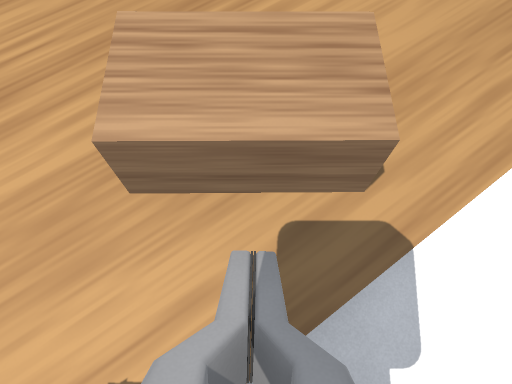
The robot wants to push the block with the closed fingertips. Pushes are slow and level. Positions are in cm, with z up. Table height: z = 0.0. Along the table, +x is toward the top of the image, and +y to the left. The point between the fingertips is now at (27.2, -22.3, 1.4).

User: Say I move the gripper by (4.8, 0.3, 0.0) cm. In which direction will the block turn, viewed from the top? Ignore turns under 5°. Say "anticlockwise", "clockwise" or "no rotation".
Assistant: no rotation
